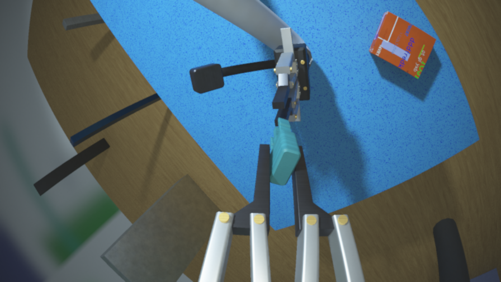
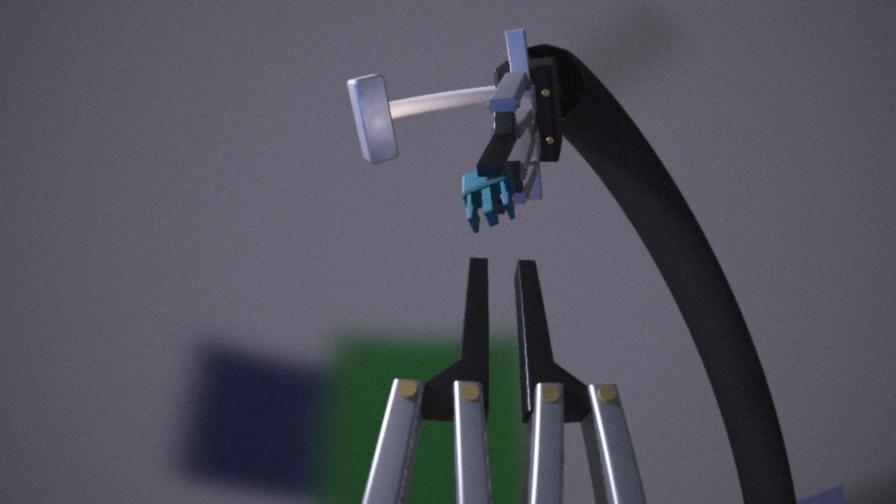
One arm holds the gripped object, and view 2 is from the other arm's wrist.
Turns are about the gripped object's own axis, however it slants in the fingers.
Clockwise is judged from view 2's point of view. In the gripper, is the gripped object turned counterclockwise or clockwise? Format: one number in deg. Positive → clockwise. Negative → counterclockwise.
-15
